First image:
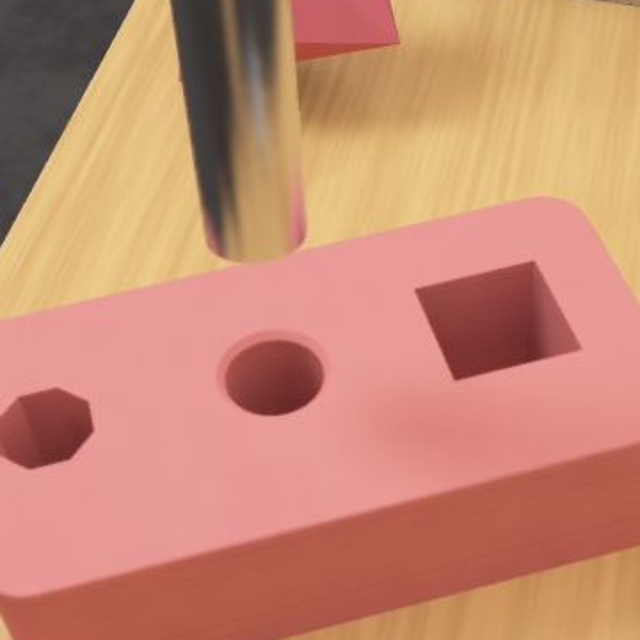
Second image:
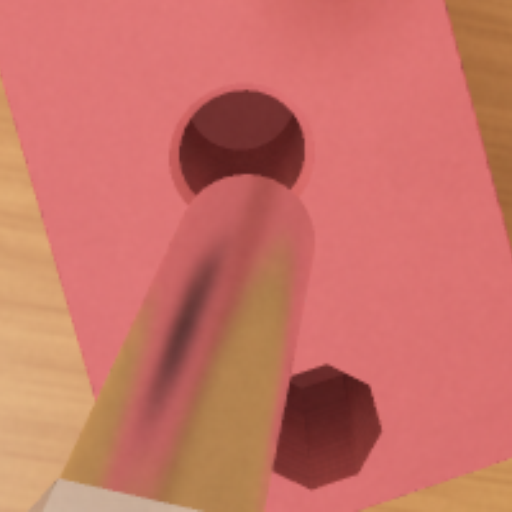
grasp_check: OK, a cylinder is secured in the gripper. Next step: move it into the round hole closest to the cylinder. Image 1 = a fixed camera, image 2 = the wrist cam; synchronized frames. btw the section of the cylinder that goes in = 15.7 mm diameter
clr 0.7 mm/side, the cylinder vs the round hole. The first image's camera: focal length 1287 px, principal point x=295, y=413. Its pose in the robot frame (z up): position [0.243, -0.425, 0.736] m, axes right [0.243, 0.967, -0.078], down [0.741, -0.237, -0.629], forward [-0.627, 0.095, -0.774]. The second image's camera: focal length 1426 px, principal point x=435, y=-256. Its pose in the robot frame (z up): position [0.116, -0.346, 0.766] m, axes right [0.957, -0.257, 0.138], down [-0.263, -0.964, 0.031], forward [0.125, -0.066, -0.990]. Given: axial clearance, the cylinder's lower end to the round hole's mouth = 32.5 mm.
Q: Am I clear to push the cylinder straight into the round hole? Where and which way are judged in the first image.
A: No. Swing the cylinder's tail end 7.3° nearer to the camera, pivoting on its tip. Then guide it straight in.
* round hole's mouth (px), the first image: x=273, y=372
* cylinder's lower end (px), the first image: x=255, y=232
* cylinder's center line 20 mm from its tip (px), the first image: x=242, y=114
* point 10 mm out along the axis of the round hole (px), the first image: x=268, y=332
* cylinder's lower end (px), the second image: x=246, y=243
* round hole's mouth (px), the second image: x=242, y=155
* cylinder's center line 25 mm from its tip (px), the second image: x=214, y=340
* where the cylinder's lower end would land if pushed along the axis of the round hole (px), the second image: x=244, y=152
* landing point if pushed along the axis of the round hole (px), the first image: x=275, y=373
